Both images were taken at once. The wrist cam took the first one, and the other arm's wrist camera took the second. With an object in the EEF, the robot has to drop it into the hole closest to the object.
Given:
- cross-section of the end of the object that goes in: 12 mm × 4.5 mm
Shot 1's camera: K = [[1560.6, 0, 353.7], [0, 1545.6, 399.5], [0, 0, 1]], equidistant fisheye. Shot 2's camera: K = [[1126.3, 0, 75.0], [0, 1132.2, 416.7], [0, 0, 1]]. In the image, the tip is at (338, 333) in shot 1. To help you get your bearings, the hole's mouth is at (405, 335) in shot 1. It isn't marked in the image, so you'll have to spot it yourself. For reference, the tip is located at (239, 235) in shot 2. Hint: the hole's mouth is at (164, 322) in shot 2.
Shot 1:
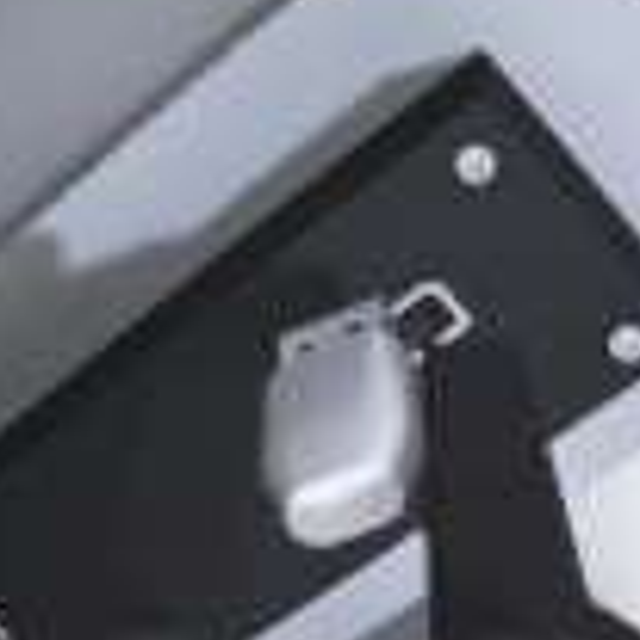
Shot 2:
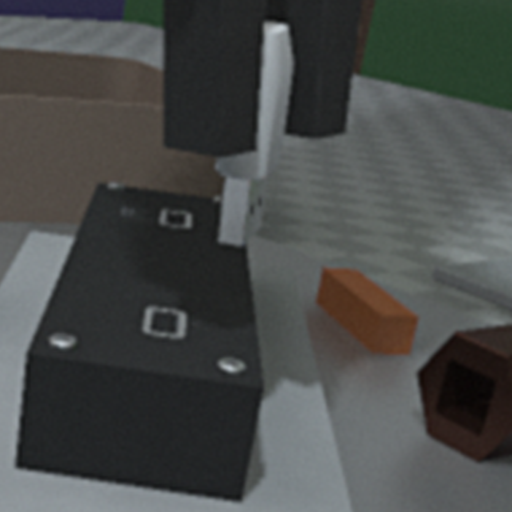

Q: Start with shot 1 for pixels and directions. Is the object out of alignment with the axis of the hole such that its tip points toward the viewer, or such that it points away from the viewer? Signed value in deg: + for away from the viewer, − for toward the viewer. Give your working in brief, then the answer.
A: If it were straight, the object would be seen about 26° from end-on
It's seen about 25° from end-on
Its rear end leans 26 - 25 = 1° toward the viewer, so its tip points away from the viewer
Answer: 1
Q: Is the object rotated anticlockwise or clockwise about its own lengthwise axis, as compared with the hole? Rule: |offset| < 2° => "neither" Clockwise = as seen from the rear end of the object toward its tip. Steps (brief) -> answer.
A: Across its tip, its midline runs from (286, 354) to (390, 312)
Matched to the hole, that would run from (295, 366) to (381, 299)
So it's rolled about 17° clockwise
Answer: Clockwise
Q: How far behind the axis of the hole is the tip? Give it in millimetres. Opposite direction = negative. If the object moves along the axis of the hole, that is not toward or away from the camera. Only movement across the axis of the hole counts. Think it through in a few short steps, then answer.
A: Shot 1: tip at (338, 333), hole at (405, 335)
Shot 2: tip at (239, 235), hole at (164, 322)
Let g be the gap along the axis, d the offset away from shot 1's camera, and s the offset to the right in shot 1
s ≈ -7.4 mm
In shot 1 it looks 0.5 mm out along the axis: 0.43 g + 0.9 d + 0.04 s = 0.5
In shot 2 it looks 17.2 mm out along the axis: 0.95 g + 0.24 d - 0.22 s = 17.2
Solving: g = 18.4 mm, d = -7.9 mm
Answer: -7.9
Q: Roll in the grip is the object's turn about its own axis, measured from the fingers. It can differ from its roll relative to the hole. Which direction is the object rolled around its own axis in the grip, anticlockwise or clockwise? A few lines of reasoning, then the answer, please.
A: Across its tip, its midline runs from (286, 354) to (390, 312)
Square in the fingers, that would run from (281, 333) to (394, 333)
So it's rolled about 25° anticlockwise
Answer: Anticlockwise
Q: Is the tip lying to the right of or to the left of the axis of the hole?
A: Left
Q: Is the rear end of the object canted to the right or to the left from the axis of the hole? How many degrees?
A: Right, 6°
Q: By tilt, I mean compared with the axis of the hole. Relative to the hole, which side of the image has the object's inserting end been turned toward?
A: Left
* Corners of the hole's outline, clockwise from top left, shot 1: (350, 349), (432, 289), (460, 320), (378, 380)
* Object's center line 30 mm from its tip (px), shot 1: (343, 475)
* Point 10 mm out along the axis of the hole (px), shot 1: (401, 372)
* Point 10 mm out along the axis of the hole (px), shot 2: (172, 270)
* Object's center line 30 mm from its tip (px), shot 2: (260, 61)
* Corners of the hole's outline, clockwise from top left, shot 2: (152, 309), (179, 313), (178, 335), (149, 331)
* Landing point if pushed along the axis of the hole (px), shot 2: (222, 332)
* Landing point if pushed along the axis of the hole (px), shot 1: (351, 266)
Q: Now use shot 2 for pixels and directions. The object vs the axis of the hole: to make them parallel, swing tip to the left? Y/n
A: Yes
